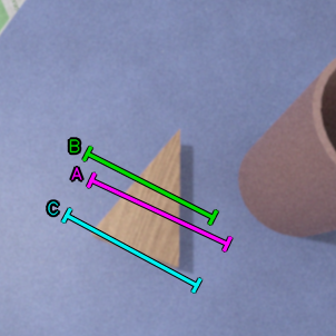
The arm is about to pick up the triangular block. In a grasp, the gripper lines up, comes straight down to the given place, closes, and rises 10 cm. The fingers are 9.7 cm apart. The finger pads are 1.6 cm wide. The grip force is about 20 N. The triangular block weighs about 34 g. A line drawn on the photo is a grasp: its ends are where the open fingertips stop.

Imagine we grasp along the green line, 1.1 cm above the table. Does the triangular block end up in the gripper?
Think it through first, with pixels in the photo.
Open fingertips: (87, 153) and (213, 217)
Way in: clear.
The fingers overlap it by 1.1 cm from their tips.
Width at the pads: 3.1 cm
Once gripped, the pads press on it about 20° from head-on.
Weight: about 34 g
Center of mass: (149, 210), 1.6 cm horizontally from the middle of where it's gripped
The pads can hold that.
Answer: Yes
